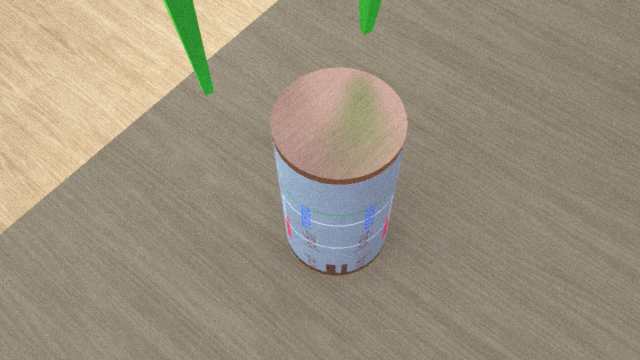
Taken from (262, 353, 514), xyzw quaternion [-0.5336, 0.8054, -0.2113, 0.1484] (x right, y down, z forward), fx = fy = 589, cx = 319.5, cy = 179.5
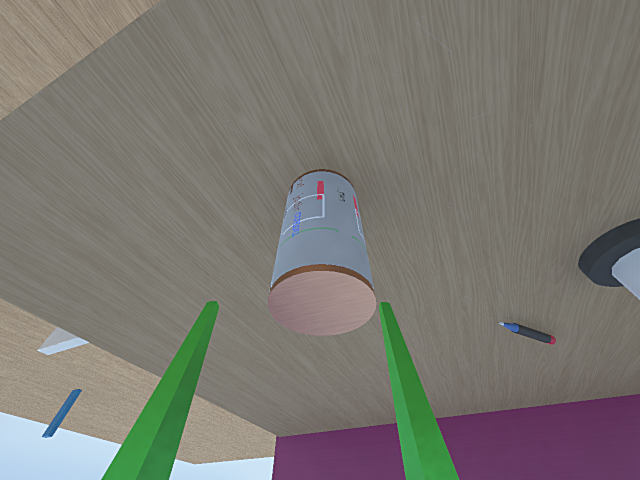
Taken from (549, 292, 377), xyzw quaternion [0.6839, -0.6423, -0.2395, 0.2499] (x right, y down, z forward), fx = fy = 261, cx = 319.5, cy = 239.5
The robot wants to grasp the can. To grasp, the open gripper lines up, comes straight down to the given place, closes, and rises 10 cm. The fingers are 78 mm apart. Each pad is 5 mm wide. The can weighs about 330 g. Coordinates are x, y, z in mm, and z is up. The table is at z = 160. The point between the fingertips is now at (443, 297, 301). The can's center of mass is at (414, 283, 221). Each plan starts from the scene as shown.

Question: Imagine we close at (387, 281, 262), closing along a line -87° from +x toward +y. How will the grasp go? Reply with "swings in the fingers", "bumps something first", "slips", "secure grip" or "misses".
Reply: slips

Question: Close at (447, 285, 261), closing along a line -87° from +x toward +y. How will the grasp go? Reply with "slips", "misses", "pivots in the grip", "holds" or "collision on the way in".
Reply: slips

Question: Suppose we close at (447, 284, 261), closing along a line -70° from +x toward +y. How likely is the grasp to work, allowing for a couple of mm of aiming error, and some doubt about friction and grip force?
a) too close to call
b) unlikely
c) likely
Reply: b

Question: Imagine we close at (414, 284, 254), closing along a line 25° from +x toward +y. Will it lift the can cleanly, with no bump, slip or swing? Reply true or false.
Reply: true

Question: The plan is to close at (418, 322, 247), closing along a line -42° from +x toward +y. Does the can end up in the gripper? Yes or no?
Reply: No

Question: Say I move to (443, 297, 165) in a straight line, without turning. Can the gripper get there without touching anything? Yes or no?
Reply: No

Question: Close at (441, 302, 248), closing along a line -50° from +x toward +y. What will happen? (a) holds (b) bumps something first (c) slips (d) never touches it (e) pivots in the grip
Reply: c

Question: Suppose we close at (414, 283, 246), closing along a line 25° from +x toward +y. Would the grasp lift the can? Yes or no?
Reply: Yes

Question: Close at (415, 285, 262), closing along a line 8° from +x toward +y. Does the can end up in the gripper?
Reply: Yes.

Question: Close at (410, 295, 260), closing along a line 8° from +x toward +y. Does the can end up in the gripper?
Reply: Yes.

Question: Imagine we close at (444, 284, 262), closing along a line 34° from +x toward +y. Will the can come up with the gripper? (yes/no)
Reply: no

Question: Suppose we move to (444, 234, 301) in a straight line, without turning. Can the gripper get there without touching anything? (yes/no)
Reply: yes

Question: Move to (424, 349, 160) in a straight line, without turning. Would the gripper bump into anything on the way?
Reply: Yes.
